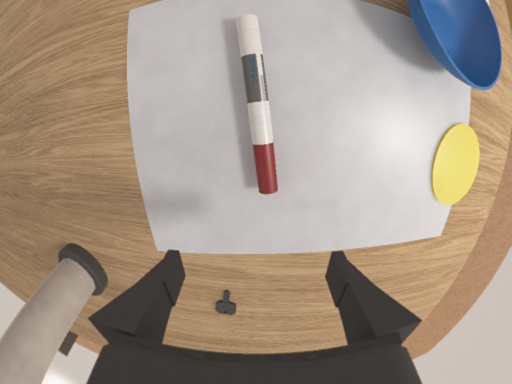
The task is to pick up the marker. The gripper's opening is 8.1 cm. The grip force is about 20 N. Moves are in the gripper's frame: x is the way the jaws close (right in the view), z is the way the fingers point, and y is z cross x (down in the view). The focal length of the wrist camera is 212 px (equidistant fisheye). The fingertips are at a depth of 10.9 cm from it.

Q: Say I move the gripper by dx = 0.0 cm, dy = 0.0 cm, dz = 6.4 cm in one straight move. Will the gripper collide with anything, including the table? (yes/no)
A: no
